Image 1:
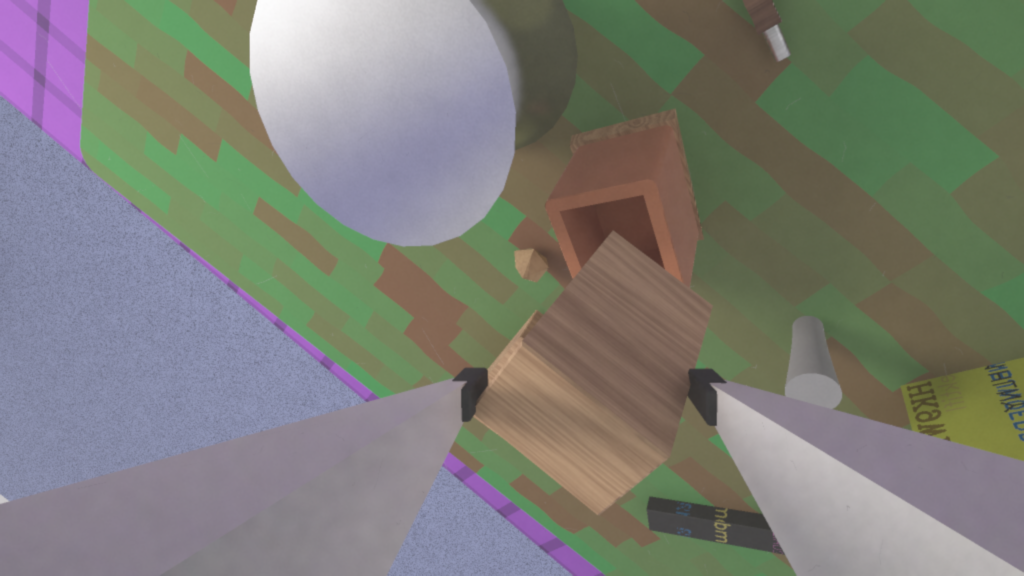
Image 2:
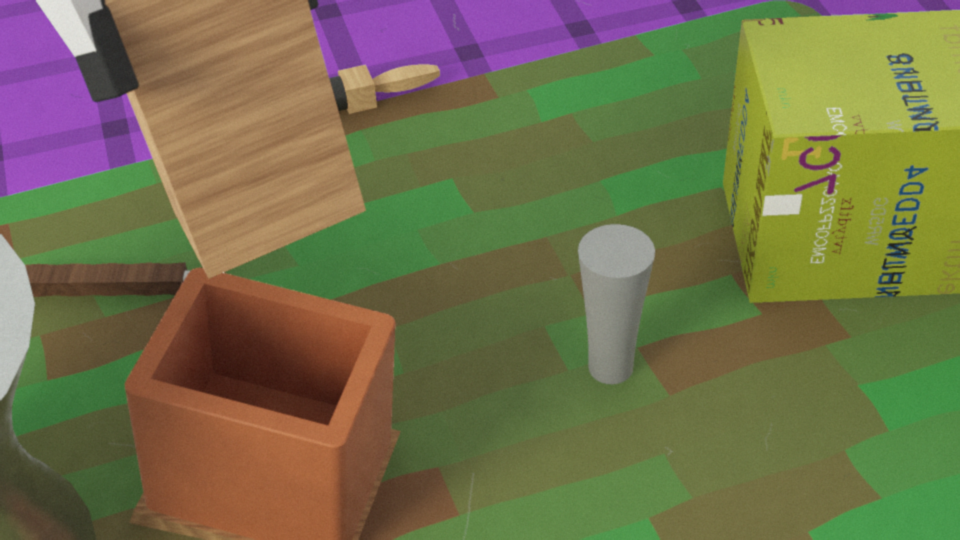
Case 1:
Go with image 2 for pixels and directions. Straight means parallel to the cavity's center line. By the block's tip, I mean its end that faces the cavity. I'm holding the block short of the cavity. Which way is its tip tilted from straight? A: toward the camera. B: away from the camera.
A
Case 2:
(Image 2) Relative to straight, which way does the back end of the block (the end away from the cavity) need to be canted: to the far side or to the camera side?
Camera side
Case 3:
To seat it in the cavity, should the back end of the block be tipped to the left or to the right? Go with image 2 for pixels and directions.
right
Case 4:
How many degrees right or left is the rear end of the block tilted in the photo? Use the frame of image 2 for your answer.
12° left.
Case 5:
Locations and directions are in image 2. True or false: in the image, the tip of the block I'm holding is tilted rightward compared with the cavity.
True
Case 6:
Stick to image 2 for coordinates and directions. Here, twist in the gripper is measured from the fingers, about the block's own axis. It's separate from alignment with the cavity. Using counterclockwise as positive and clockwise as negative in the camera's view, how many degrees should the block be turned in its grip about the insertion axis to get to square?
+35°
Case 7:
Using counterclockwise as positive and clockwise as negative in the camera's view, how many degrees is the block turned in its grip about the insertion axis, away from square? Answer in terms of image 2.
-35°
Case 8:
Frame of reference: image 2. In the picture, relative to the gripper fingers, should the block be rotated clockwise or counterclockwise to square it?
It should be rotated counterclockwise.
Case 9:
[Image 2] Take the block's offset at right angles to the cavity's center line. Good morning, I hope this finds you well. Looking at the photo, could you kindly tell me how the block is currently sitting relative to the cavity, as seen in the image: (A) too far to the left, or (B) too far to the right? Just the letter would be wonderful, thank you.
B
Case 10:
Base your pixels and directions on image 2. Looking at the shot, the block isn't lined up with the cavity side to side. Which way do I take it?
Left
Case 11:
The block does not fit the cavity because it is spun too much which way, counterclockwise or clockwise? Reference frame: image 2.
counterclockwise
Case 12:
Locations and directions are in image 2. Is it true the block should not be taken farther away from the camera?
Yes
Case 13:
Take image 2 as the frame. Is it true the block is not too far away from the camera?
No
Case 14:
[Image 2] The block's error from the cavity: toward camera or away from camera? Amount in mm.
Away from camera, 14.0 mm.
